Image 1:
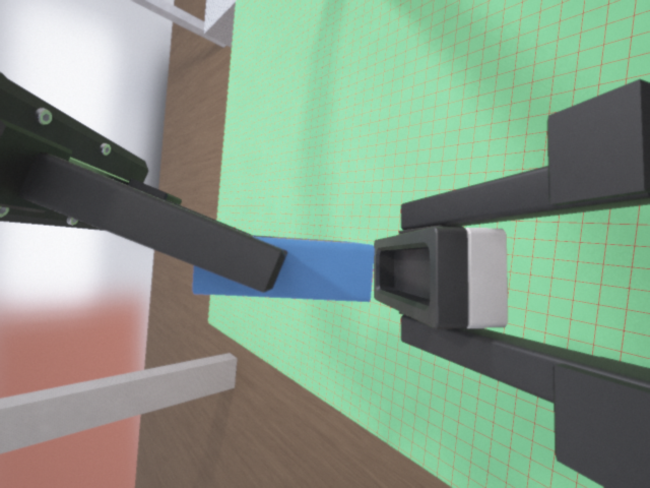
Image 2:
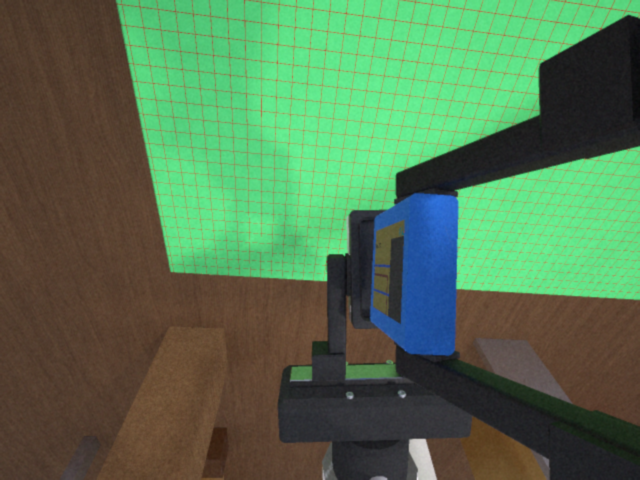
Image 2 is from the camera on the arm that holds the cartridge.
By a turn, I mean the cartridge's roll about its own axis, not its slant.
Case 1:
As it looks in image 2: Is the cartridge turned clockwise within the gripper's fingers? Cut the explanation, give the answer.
yes

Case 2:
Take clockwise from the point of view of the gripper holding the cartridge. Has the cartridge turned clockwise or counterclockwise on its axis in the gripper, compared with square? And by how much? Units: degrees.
3° clockwise

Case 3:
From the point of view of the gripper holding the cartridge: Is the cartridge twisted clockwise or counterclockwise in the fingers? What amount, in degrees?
3° clockwise
